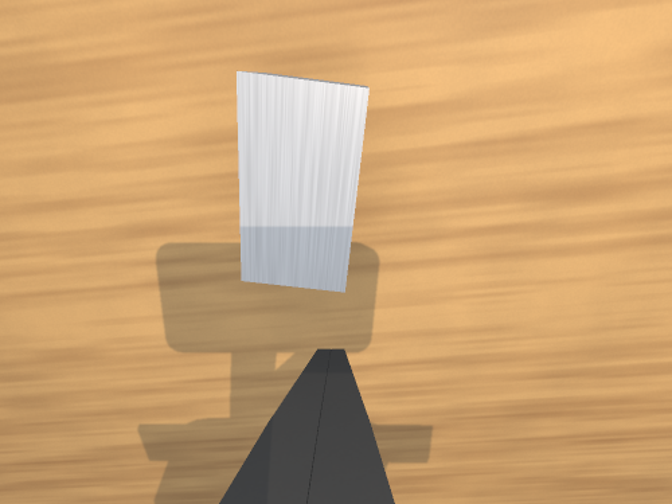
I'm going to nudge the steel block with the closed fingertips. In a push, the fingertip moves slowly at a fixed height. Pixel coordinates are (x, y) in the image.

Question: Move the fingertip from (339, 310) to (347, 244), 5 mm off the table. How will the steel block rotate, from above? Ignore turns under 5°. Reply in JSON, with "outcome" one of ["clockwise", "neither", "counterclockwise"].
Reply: {"outcome": "counterclockwise"}
